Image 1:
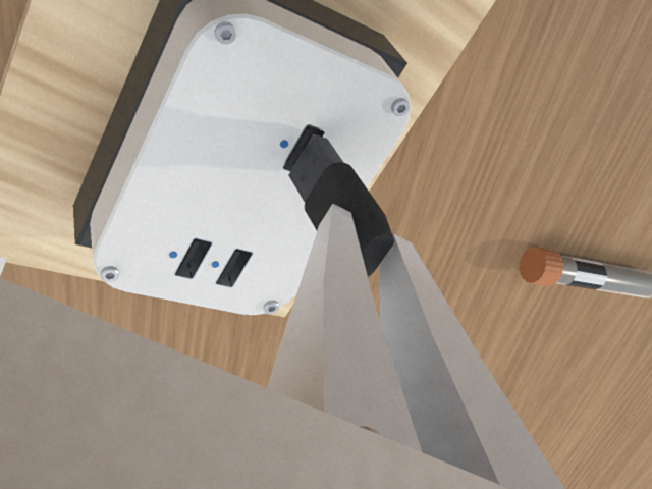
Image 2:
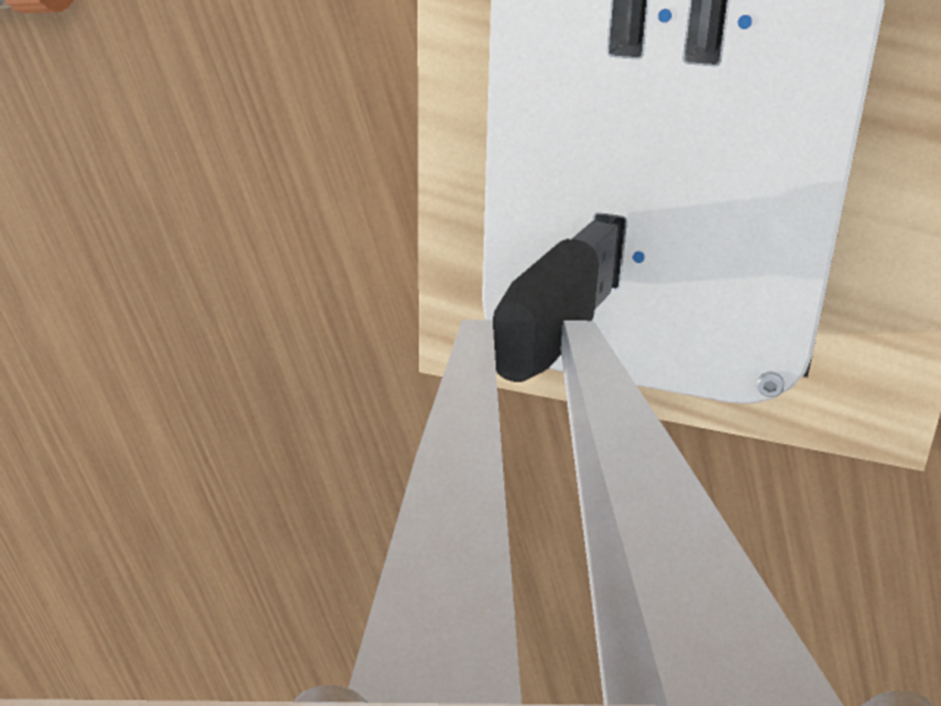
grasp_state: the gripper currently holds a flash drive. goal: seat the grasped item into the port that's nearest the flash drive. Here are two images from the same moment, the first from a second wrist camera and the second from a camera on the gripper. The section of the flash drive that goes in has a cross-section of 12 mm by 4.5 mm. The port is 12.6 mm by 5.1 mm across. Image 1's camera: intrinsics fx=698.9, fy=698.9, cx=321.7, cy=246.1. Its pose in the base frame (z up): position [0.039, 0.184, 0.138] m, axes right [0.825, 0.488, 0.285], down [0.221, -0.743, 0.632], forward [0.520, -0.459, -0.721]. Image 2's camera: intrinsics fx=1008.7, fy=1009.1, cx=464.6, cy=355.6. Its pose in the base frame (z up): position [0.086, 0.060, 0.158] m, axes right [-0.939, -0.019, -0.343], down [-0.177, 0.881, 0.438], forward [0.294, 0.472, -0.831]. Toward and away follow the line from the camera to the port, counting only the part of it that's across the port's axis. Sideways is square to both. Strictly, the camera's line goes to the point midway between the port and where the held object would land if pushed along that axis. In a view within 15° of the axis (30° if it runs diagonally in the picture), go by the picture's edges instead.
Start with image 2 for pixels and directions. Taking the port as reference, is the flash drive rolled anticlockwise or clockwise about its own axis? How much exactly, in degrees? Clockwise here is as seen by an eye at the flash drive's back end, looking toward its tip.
0°
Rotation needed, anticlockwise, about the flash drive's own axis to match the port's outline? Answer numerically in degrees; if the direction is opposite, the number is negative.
0
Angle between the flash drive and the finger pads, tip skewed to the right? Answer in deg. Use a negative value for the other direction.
27
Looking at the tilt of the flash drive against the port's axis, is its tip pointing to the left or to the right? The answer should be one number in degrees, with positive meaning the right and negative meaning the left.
7
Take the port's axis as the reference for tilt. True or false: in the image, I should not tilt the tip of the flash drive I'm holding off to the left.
False
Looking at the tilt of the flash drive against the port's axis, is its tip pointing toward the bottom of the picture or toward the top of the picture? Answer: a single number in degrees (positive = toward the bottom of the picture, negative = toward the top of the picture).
0
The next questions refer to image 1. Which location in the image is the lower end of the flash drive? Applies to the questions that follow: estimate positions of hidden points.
[307, 156]
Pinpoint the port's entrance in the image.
[303, 150]
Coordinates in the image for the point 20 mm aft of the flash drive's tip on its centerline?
[341, 210]
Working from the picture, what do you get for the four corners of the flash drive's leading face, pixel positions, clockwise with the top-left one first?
[312, 133], [327, 138], [302, 179], [287, 175]
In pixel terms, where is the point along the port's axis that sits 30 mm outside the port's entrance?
[342, 229]
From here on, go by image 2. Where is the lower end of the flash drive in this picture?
[601, 257]
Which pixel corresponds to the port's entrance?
[606, 251]
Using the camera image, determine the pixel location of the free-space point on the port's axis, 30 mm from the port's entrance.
[558, 327]
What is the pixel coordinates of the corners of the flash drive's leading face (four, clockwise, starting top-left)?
[591, 219], [618, 224], [611, 293], [585, 288]
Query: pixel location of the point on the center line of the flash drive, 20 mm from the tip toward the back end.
[554, 302]
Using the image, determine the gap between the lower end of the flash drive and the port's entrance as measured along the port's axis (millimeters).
3
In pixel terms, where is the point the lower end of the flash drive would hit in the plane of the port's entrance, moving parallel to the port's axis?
[605, 251]
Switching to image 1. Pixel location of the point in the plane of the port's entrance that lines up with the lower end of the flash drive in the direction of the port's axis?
[304, 150]
